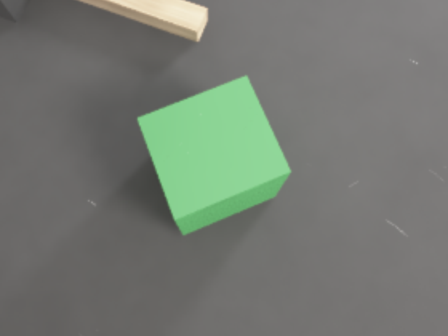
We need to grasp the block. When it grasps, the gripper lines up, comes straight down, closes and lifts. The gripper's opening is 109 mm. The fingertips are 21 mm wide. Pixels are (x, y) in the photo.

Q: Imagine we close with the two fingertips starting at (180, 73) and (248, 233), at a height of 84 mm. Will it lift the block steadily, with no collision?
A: Yes
